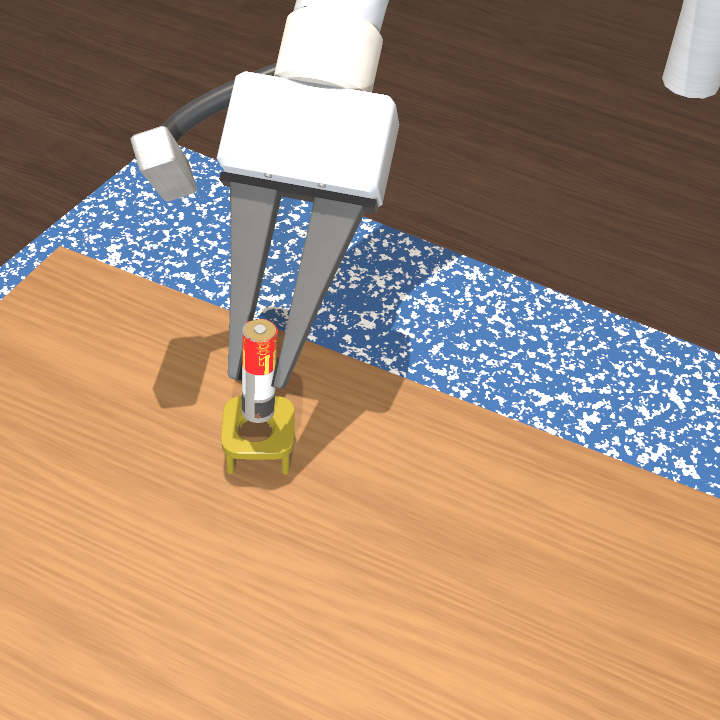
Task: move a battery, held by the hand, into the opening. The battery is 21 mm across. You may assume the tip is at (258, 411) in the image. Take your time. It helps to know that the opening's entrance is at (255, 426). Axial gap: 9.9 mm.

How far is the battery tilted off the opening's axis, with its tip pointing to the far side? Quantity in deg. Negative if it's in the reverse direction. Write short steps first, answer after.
Tip at (258, 411)
50 mm back along its center line: (259, 354)
If it were straight, that would be at (256, 358)
The difference has a component of 3.7 px to the far side
At about 1.2 px/mm, that's 3.7 / 1.2 = 3.1 mm
Its top leans asin(3.1 / 50) = 4° that way, so its tip points to the near side
So: -4
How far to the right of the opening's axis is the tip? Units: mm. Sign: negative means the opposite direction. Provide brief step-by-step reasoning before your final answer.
Tip at (258, 411), opening at (255, 426)
Gap along the axis ≈ 9.9 mm
Pushed straight in, it lands at (258, 421)
Its miss has a component of 3.3 px right
Scale that way ≈ 1.55 px/mm
Offset = 3.3 / 1.55 = 2.1 mm
So: +2.1
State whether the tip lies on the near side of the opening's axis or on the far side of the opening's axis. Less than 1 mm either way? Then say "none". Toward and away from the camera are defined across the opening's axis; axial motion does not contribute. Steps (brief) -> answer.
Tip at (258, 411), opening at (255, 426)
Gap along the axis ≈ 9.9 mm
Pushed straight in, it lands at (258, 421)
Its miss has a component of 5.0 px to the far side
Scale that way ≈ 1.19 px/mm
Offset = 5.0 / 1.19 = 4.2 mm
So: Far side
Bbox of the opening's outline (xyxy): [238, 413, 272, 439]
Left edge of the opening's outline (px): (237, 427)
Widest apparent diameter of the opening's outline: 35 px
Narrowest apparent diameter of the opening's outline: 27 px
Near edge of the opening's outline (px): (255, 439)
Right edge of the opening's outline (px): (272, 425)
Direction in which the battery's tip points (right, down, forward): [-0.08, 0.73, 0.67]
